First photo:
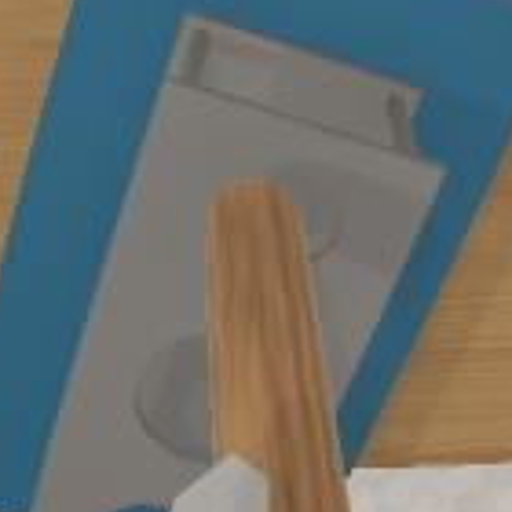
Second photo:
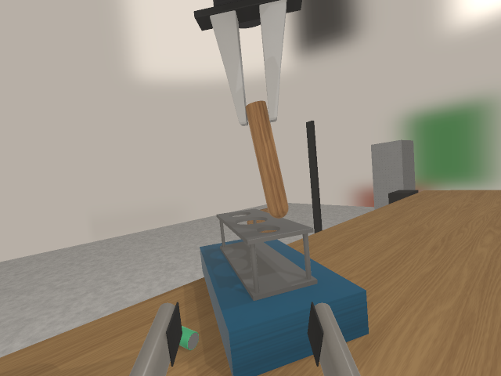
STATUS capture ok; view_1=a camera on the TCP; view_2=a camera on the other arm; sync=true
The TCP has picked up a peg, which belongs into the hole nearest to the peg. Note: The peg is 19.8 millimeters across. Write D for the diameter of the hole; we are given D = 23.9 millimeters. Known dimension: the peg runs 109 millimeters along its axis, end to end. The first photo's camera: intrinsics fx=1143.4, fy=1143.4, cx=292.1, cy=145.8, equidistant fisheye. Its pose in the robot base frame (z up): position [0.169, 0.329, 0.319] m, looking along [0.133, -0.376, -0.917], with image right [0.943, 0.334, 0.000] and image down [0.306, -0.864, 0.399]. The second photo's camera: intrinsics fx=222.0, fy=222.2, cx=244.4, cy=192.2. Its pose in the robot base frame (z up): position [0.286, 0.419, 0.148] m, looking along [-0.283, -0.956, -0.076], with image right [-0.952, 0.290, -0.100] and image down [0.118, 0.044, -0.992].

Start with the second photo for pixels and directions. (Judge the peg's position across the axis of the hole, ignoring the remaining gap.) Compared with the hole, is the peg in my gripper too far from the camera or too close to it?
It's too close to the camera.

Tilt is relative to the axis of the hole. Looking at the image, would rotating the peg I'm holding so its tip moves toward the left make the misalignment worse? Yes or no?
No

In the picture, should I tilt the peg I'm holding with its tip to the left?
Yes

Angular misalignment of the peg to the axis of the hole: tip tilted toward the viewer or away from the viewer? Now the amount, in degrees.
1 degree toward
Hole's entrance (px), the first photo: (288, 221)
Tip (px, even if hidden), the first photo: (250, 202)
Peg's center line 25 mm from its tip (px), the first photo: (257, 270)
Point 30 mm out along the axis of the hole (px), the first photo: (288, 290)
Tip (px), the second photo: (280, 217)
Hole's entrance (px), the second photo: (268, 229)
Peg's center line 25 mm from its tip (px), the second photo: (274, 192)
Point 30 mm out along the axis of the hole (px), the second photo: (265, 198)
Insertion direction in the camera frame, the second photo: [0.10, 0.99, 0.08]
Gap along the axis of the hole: 10.7 mm
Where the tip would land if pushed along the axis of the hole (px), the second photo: (281, 228)
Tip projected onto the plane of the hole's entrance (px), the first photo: (252, 180)
